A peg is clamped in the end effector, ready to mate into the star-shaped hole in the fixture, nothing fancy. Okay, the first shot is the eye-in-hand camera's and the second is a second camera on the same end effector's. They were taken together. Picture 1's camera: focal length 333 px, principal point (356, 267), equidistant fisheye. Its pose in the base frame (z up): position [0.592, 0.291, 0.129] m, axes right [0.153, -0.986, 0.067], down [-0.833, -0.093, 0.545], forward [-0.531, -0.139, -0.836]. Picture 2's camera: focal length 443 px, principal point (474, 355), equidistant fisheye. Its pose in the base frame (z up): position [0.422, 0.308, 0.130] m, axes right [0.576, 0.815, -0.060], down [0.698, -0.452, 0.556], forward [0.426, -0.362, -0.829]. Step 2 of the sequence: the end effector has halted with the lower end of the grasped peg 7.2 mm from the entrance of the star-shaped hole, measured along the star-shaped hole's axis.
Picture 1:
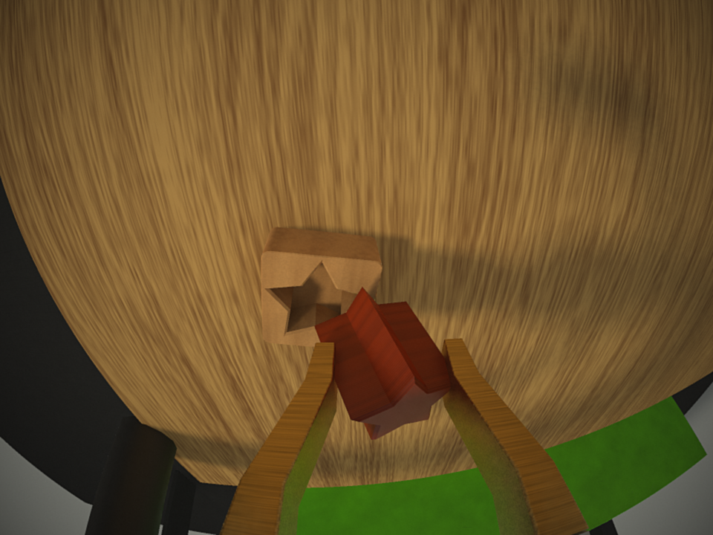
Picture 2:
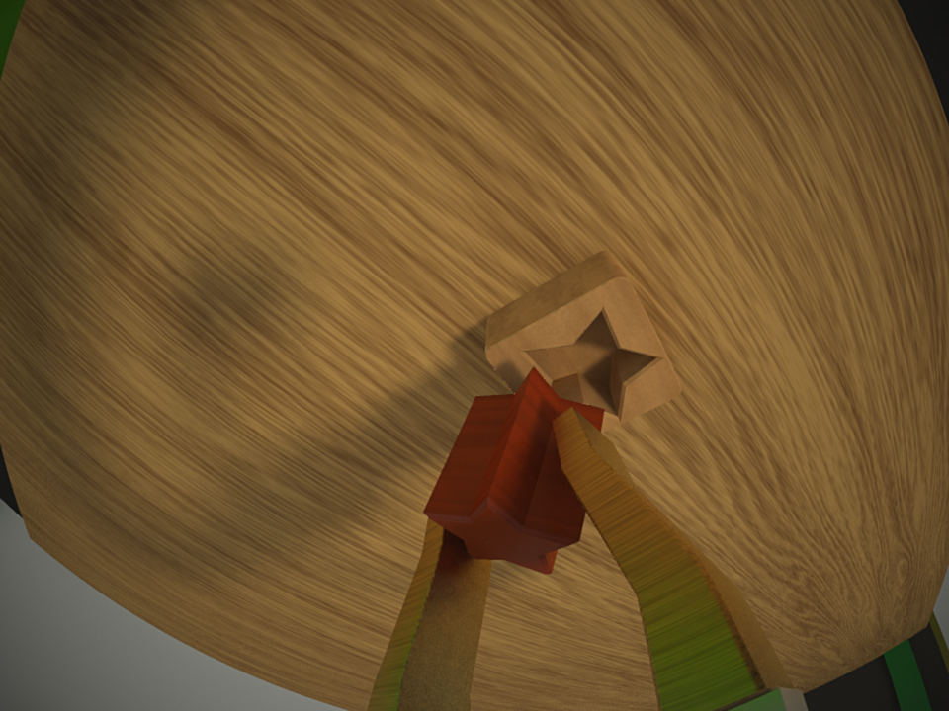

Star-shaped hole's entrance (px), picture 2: (590, 374)
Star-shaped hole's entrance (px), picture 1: (317, 306)
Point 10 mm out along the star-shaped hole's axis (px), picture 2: (595, 395)
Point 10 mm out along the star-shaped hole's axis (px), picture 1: (316, 323)
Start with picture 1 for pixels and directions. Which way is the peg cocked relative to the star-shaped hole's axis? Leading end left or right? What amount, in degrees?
Left, 16 degrees
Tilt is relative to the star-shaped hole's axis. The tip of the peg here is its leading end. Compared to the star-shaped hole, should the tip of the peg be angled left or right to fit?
Right.
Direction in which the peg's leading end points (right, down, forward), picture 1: [-0.34, -0.58, 0.74]
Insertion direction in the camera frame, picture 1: [-0.07, -0.54, 0.84]
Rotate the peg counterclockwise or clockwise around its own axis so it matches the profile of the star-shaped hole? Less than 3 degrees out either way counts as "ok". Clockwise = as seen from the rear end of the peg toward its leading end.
Clockwise
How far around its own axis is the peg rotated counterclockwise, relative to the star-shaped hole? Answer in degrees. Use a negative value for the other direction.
10
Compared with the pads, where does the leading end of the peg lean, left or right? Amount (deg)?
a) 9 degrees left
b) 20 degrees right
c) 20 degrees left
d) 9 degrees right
c
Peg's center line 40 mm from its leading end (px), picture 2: (504, 529)
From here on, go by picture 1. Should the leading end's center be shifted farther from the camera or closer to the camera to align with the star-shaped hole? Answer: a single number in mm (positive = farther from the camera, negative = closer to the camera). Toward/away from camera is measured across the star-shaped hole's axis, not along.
-3.0
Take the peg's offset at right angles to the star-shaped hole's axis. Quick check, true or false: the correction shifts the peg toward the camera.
True
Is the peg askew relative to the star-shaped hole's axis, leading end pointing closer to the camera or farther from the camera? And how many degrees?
Closer, 5 degrees
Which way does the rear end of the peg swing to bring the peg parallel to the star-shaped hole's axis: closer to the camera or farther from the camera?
Closer
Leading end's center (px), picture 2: (540, 414)
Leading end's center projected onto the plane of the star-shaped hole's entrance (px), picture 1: (359, 310)
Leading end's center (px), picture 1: (360, 322)
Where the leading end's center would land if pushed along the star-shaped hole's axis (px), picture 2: (539, 399)
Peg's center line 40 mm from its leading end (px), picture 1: (402, 402)
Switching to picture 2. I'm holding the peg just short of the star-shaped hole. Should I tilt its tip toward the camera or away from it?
Away from the camera.
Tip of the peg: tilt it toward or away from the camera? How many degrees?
Away, 4°
